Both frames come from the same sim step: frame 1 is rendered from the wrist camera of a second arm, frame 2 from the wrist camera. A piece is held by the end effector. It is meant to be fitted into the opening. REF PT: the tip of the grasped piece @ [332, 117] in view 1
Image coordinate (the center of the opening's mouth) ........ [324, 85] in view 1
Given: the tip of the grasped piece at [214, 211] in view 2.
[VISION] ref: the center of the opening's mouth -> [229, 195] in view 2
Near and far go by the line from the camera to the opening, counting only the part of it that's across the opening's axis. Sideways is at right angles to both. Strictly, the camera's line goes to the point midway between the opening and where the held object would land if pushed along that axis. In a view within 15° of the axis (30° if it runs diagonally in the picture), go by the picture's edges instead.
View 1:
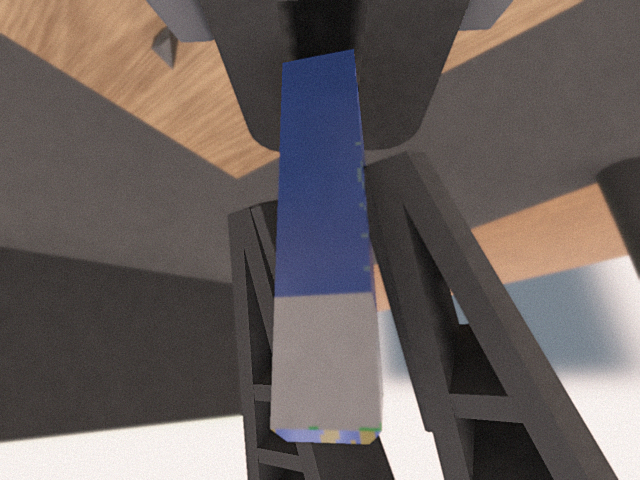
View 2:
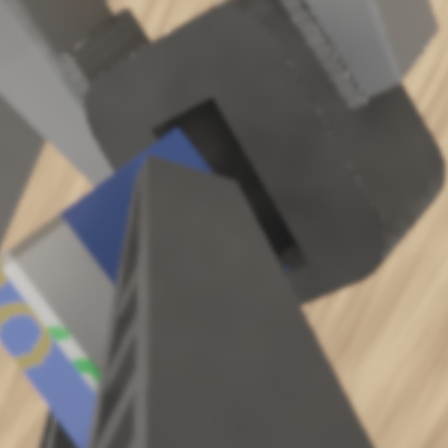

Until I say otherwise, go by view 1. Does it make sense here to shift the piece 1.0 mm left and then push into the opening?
No. Turn the piece 9 deg clockwise, as seen from its back end. Then make that move, and guide it straight in.

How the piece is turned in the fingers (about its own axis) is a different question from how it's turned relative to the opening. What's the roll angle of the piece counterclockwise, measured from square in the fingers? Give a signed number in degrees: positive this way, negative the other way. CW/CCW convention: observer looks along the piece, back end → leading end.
-22
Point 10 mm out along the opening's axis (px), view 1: [326, 144]
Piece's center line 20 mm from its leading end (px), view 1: [338, 261]
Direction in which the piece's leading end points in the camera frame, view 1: [-0.02, -0.94, 0.34]
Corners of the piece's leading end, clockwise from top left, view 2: [149, 161], [181, 135], [280, 264], [247, 287]
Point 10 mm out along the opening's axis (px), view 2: [189, 230]
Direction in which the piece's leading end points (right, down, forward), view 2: [0.45, -0.25, 0.86]
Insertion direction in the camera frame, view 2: [0.45, -0.25, 0.86]
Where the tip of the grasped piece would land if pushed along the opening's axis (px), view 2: [235, 193]
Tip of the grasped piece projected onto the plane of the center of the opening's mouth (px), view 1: [331, 85]
